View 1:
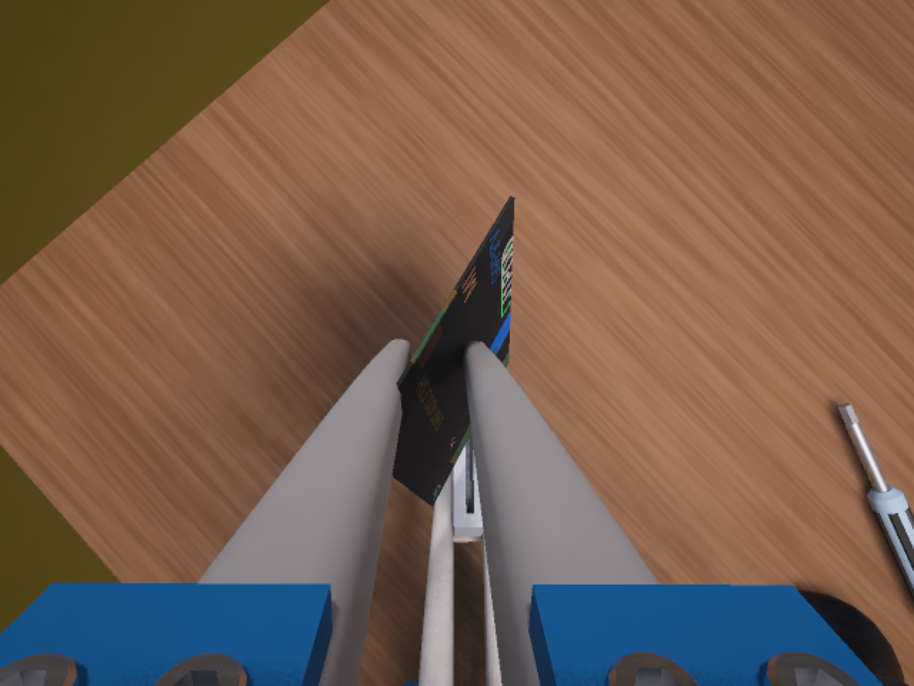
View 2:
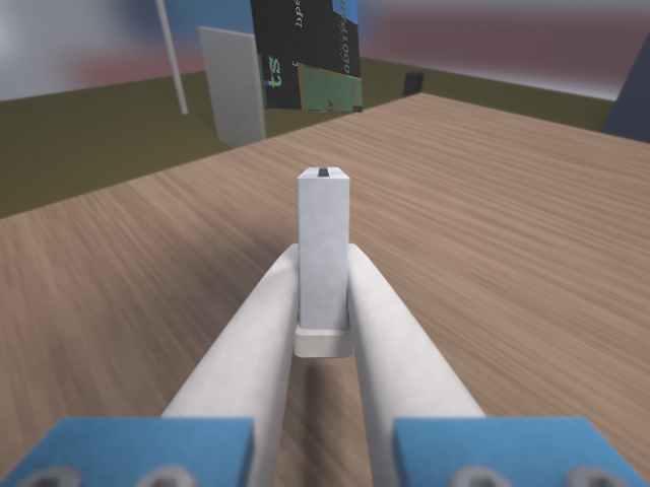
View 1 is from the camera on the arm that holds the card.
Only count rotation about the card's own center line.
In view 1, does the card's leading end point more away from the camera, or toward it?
Away
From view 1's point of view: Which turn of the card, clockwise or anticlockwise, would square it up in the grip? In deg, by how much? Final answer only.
28.3 degrees anticlockwise
